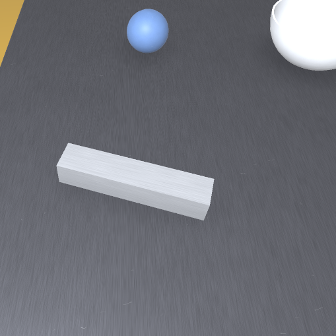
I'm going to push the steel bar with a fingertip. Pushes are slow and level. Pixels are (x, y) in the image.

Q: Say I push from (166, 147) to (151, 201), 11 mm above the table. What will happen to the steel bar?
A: It slides, and turns clockwise by about 25° (seen from above).
